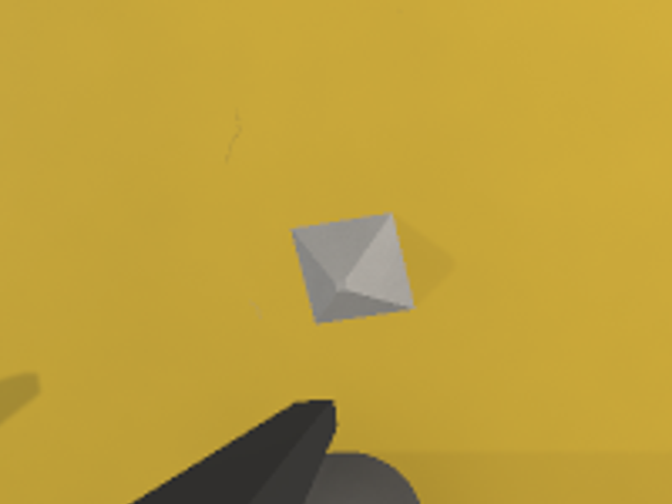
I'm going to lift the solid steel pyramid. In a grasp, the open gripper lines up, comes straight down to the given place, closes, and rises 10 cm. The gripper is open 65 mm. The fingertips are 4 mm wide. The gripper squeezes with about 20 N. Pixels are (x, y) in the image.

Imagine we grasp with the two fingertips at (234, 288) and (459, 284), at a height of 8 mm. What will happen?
It slips out of the fingers as they lift.
